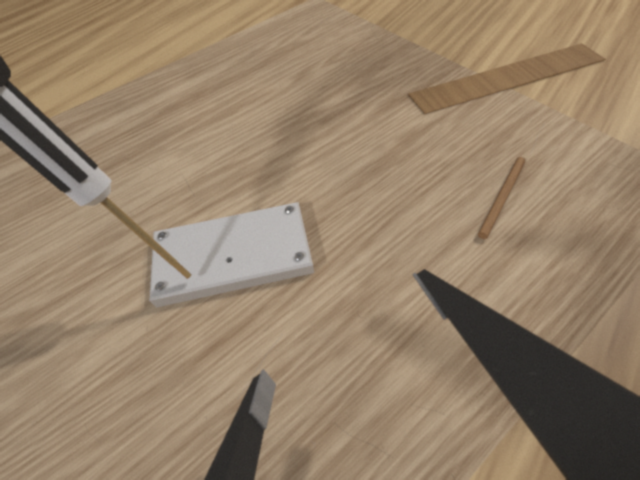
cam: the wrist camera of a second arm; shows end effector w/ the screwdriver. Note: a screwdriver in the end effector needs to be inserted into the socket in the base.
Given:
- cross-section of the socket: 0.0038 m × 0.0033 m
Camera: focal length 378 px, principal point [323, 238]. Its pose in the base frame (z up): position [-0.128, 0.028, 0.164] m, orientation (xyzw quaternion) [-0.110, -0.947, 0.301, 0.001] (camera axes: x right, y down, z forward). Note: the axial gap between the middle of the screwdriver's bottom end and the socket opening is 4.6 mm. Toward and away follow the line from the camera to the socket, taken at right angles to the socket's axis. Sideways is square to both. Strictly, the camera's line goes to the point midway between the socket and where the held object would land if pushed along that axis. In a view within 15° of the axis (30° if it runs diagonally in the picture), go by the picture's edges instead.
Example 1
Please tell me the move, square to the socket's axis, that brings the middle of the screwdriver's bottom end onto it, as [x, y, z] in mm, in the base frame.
[-18.1, -7.6, 0.0]
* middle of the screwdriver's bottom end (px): [189, 276]
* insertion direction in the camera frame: [0.06, 0.57, 0.82]
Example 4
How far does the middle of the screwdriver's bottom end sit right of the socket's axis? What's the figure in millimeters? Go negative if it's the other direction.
-19.7
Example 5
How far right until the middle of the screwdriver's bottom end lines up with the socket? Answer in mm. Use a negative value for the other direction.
19.7
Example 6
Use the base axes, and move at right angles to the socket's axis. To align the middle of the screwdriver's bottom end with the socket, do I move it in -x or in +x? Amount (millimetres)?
-x, 18.1 mm
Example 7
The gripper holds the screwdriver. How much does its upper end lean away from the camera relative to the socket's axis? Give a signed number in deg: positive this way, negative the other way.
24
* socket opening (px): [229, 259]
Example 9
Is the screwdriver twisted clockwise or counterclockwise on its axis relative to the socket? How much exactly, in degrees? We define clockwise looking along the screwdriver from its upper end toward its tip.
Can't tell exactly from this view: probably between 27° clockwise and 15° counterclockwise. I'd look again from closer, or from another side.
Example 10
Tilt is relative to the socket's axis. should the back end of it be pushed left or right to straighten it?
right
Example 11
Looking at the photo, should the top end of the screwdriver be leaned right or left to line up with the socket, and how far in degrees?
Right, 12°
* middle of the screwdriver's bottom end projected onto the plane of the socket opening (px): [192, 281]
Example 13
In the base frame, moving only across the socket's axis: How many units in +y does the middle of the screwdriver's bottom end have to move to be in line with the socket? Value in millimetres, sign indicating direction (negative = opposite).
-7.6
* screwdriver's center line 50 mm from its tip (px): [102, 199]
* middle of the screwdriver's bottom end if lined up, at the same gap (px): [226, 254]
